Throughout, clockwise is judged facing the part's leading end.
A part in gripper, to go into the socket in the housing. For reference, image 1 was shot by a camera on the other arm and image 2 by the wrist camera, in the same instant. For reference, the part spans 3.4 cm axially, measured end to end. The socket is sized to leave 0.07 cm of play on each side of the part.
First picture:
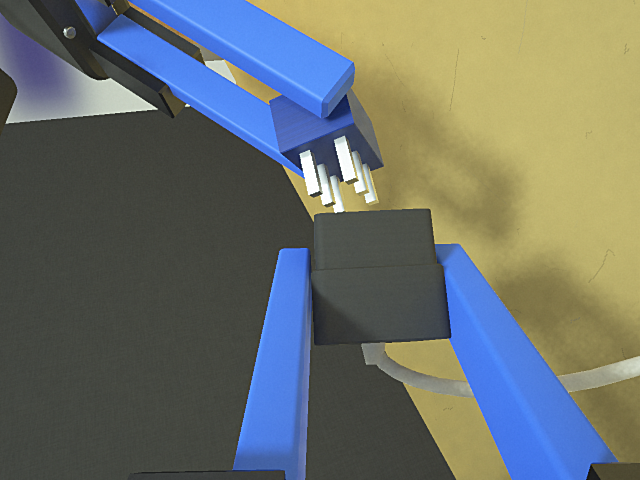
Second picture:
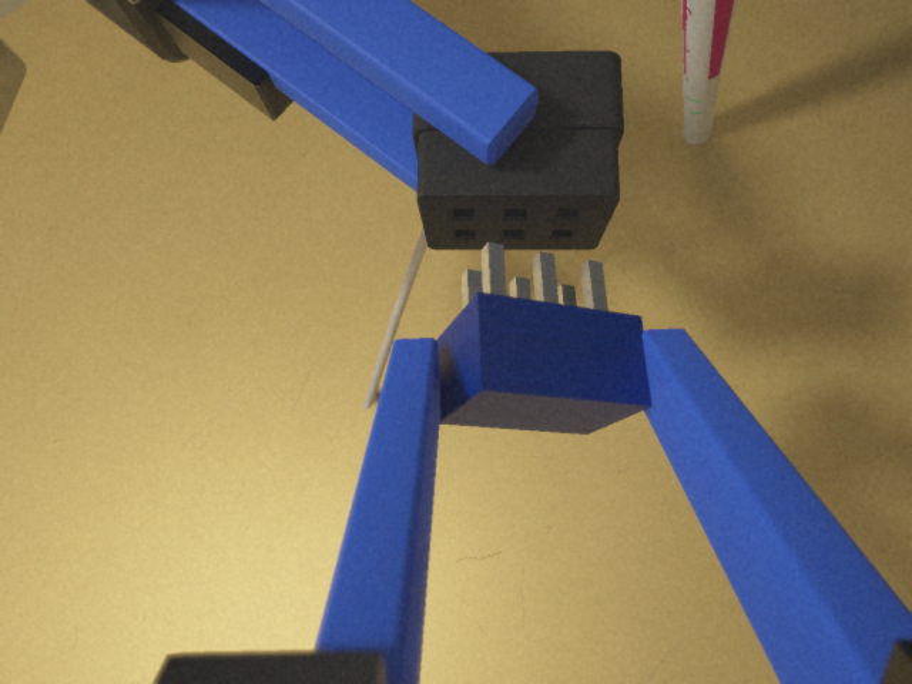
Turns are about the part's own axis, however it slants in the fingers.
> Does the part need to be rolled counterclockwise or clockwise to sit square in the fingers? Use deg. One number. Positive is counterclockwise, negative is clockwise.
-23
